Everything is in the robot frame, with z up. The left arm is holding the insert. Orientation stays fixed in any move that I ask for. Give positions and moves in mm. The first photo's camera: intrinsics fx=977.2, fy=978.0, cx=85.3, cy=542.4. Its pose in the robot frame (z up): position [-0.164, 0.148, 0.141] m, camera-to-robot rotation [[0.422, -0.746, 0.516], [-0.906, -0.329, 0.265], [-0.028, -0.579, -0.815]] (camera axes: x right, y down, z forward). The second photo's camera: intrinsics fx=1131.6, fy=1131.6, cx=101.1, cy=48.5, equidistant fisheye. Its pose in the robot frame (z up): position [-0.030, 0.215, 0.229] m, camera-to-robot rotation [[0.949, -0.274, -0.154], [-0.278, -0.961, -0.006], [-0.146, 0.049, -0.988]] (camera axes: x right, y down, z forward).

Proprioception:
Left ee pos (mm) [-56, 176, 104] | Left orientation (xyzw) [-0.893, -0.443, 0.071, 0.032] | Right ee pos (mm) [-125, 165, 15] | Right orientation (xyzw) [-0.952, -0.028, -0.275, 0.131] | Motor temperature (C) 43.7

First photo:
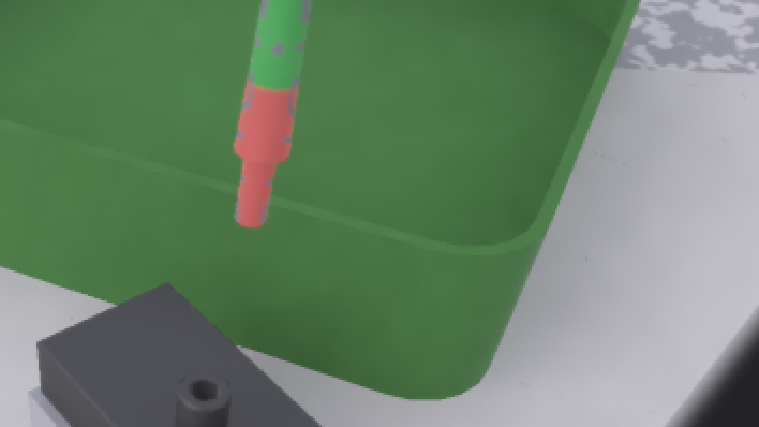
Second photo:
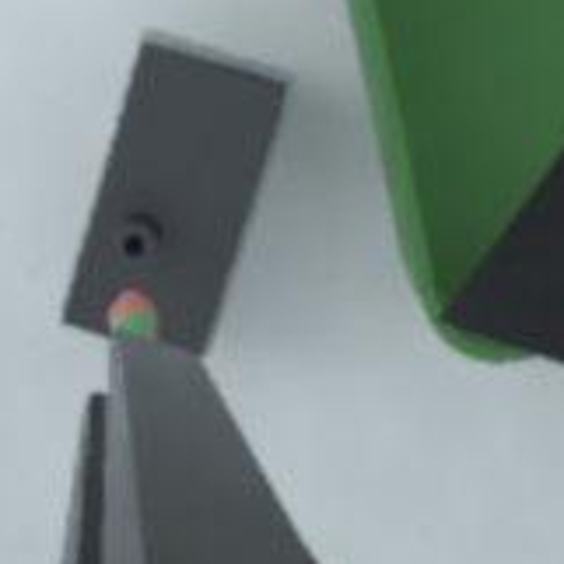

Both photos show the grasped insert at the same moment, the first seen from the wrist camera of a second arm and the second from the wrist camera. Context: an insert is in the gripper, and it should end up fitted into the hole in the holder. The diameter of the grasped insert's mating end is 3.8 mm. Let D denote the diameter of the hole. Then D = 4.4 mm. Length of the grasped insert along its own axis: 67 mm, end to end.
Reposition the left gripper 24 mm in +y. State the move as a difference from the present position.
[0, 24, 0]
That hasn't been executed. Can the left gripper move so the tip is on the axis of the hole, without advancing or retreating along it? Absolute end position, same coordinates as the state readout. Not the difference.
[-58, 179, 104]
